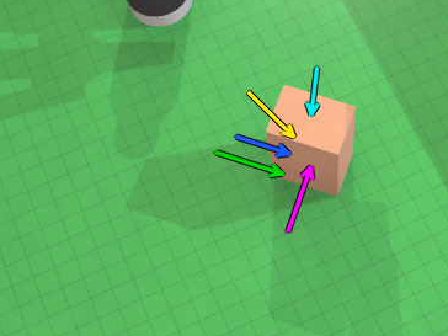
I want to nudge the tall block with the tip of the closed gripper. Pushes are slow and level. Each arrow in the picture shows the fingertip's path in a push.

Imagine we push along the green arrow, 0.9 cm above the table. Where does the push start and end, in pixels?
From (216, 152) to (281, 173)

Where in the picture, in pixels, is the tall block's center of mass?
(312, 143)

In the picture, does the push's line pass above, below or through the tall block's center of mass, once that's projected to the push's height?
Below it

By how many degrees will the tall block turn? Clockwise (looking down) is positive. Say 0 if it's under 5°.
-17
